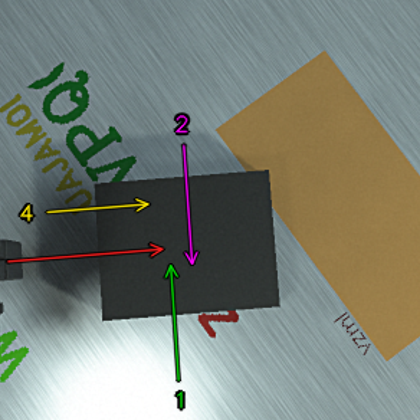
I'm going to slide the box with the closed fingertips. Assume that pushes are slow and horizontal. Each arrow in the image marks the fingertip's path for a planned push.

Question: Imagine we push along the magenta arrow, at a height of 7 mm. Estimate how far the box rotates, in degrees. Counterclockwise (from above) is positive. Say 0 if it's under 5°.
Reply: 0
